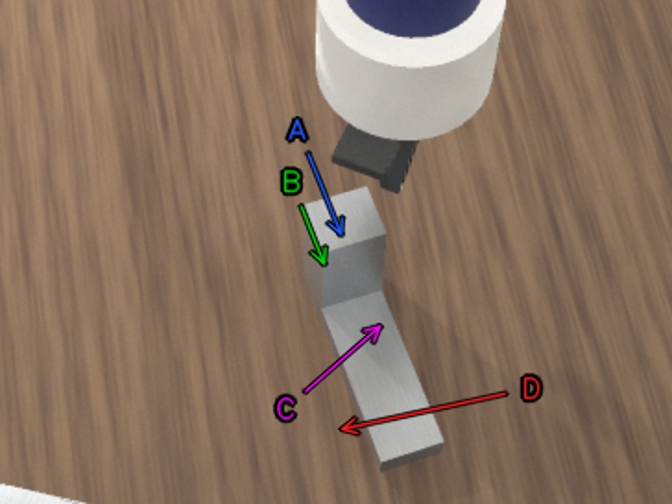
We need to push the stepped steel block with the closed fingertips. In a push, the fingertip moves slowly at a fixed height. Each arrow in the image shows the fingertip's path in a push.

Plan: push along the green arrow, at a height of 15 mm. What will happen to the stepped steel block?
It slides along with almost no turn.
